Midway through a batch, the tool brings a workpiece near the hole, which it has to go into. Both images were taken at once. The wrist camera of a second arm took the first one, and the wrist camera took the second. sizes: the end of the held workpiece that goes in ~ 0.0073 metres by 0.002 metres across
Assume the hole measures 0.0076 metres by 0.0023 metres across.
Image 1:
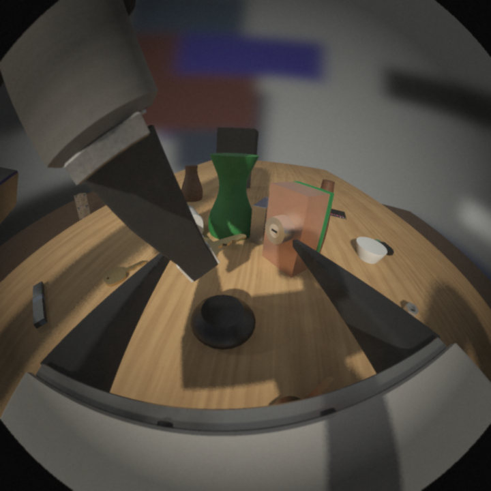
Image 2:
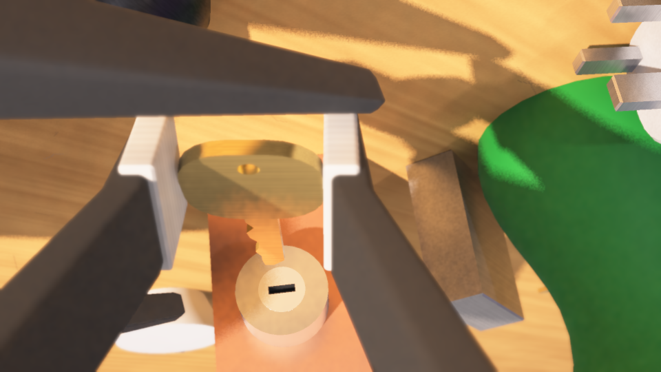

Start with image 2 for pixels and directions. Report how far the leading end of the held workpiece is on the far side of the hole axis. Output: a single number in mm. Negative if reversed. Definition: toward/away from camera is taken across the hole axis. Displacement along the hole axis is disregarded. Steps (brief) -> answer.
Image 2: tip at x=270, y=260, hole at x=281, y=289
Image 1: tip at x=245, y=236, hole at x=274, y=230
Let g be the gap along the axis, d the offset away from image 2's camera, and s the offset to the right in image 2
s ≈ -1.4 mm
In image 2 it looks 7.1 mm out along the axis: 0.31 g + 0.95 d + 0.01 s = 7.1
In image 1 it looks 23.7 mm out along the axis: 0.76 g + 0.31 d + 0.57 s = 23.7
Solving: g = 33.7 mm, d = -3.5 mm
Answer: -3.5
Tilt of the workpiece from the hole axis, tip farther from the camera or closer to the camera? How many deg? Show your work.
Tip at x=270, y=260
50 mm back along its center line: x=248, y=159
If it were straight, that would be at x=248, y=164
The difference has a component of 4.9 px farther from the camera
At about 4.96 px/mm, that's 4.9 / 4.96 = 1.0 mm
Its rear end leans asin(1.0 / 50) = 1° that way, so its tip points closer to the camera
Answer: 1° closer
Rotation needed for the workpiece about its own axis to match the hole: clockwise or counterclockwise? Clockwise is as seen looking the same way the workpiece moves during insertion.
counterclockwise
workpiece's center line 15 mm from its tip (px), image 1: x=229, y=240
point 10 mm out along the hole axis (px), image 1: x=266, y=233
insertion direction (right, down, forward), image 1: [0.81, -0.24, 0.53]
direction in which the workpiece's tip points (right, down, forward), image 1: [0.81, -0.26, 0.52]
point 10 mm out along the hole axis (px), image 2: x=279, y=277
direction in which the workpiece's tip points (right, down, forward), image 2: [0.01, 0.45, 0.89]
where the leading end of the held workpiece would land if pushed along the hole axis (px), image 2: x=279, y=302
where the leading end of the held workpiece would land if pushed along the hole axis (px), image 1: x=275, y=227
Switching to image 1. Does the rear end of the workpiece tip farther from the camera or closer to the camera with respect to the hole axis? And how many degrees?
1° farther
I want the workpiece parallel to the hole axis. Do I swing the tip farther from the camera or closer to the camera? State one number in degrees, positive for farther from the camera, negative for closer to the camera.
+1
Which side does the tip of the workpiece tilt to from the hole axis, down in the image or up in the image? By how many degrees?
1° up
